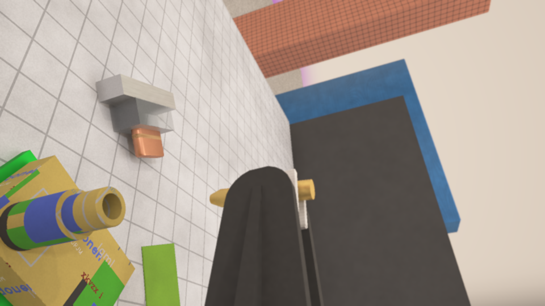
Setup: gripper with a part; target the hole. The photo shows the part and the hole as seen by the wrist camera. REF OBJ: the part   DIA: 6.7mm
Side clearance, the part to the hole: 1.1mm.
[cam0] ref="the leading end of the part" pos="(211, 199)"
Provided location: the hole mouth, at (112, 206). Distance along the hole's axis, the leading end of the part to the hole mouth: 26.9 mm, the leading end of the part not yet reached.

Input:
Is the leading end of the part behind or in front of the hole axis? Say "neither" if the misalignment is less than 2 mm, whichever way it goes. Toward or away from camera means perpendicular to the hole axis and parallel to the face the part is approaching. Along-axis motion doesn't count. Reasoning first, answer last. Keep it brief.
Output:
Tip at (211, 199), hole at (112, 206)
Gap along the axis ≈ 26.9 mm
Pushed straight in, it lands at (149, 212)
Its miss has a component of 35.1 px away from the viewer
Scale that way ≈ 1.85 px/mm
Offset = 35.1 / 1.85 = 19.0 mm
Final answer: Behind
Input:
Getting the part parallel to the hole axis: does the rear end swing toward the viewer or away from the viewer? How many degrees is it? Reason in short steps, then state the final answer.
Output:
If it were straight, the part would be seen about 64° from end-on
It's seen about 62° from end-on
Its rear end leans 64 - 62 = 2° toward the viewer, so its tip points away from the viewer
Final answer: Away, 2 deg
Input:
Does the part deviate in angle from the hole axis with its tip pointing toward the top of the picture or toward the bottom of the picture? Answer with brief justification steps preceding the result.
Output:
Tip at (211, 199)
30 mm back along its center line: (290, 191)
If it were straight, that would be at (289, 182)
The difference has a component of 8.8 px toward the bottom of the picture
At about 2.93 px/mm, that's 8.8 / 2.93 = 3.0 mm
Its rear end leans asin(3.0 / 30) = 6° that way, so its tip points toward the top of the picture
Final answer: Up
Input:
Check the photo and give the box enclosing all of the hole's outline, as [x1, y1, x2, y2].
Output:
[102, 193, 121, 219]
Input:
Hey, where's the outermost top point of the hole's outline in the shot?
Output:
(109, 193)
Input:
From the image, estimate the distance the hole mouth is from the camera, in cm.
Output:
13.2 cm
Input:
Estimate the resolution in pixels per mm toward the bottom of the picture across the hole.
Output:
3.0
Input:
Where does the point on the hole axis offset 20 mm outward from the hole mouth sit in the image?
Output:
(163, 194)
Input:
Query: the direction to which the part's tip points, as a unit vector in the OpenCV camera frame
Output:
[-0.95, 0.12, 0.30]
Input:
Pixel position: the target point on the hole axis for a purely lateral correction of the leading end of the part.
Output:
(182, 190)
